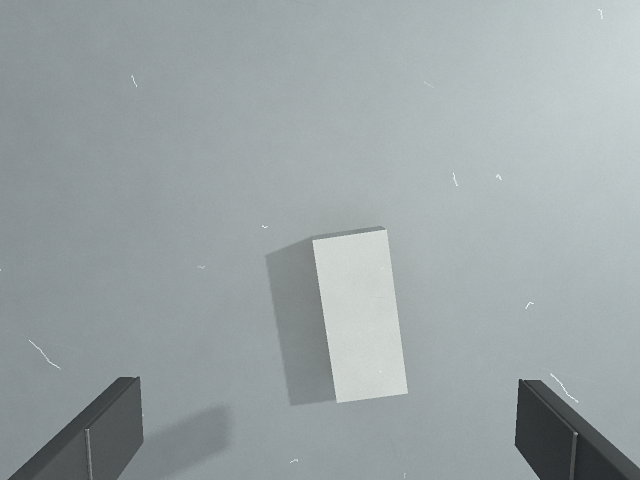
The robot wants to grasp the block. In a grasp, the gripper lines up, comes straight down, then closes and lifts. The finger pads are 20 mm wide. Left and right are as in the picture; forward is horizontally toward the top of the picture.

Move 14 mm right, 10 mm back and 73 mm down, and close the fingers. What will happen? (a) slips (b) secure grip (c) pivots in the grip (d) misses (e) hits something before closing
b

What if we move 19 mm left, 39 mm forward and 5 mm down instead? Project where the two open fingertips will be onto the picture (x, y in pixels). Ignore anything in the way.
(74, 269) and (447, 270)

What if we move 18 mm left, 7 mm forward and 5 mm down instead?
(89, 376) and (448, 379)
